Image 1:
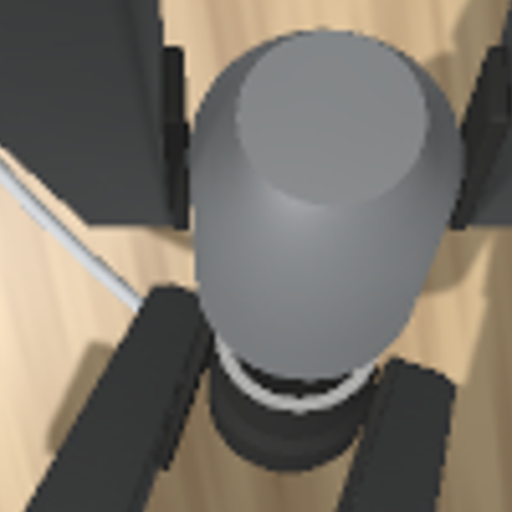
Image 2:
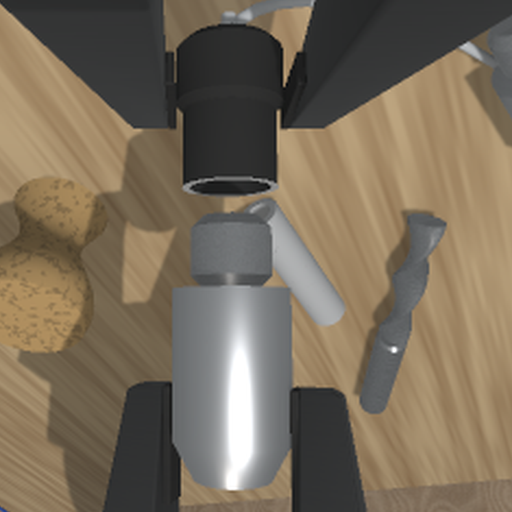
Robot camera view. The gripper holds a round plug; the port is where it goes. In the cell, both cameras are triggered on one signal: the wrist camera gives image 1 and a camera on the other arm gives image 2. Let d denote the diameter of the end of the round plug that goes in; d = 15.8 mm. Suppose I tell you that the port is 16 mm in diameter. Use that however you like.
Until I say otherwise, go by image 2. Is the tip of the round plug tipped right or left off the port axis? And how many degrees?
0 degrees
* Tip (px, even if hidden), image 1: (300, 315)
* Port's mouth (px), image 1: (298, 330)
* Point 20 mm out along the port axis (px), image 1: (307, 270)
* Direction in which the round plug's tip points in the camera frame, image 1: [0.00, 0.22, 0.98]
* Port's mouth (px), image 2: (230, 187)
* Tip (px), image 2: (230, 216)
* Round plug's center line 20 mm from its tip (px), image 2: (231, 320)
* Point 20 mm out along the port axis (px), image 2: (231, 290)
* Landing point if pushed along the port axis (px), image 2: (230, 187)
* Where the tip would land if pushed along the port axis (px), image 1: (298, 331)

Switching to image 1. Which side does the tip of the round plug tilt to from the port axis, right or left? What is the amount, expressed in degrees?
0 degrees
